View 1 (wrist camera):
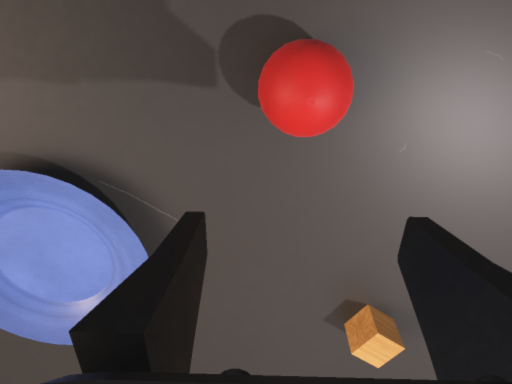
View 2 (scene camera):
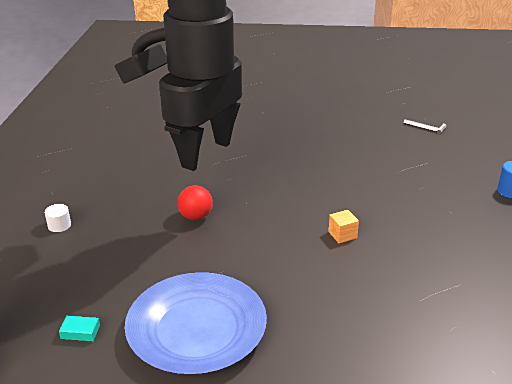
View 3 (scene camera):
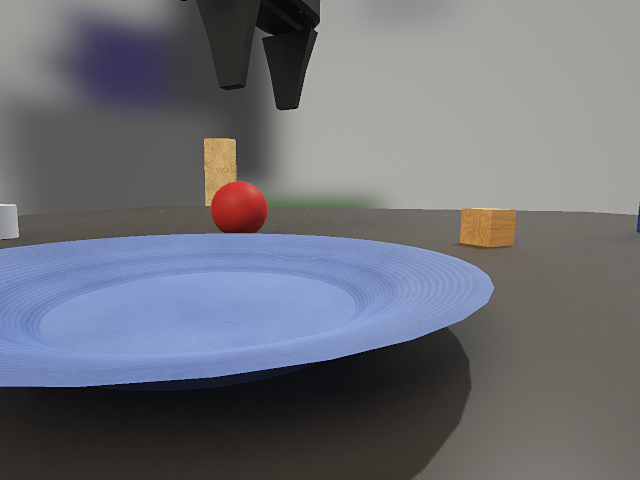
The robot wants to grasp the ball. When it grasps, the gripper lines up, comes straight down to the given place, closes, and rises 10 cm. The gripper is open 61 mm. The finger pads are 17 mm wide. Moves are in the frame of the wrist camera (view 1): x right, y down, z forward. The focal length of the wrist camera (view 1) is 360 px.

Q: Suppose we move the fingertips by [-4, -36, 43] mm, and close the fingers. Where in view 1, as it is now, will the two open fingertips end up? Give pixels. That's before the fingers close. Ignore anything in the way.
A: [211, 139] and [352, 142]

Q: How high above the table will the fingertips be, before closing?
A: 47 mm

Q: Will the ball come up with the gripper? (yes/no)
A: no

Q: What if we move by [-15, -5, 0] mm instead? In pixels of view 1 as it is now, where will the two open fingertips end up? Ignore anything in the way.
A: [157, 217] and [352, 222]

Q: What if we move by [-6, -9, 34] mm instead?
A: [202, 202] and [352, 205]

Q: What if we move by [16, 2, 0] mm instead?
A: [259, 239] and [454, 244]
